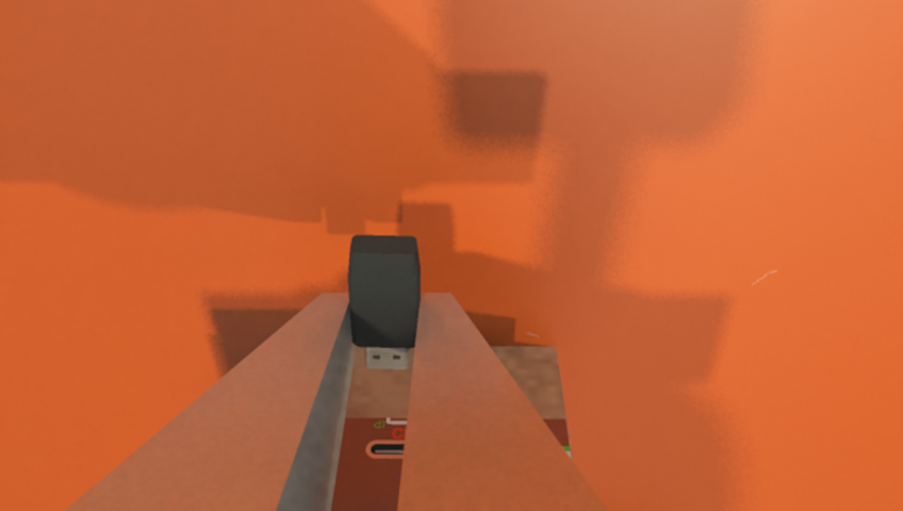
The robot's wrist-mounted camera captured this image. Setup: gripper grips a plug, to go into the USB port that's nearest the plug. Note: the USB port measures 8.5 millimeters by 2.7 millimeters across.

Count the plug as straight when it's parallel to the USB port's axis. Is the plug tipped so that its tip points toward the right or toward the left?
Its tip points toward the left.
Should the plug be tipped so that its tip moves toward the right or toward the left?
Its tip should move toward the right.
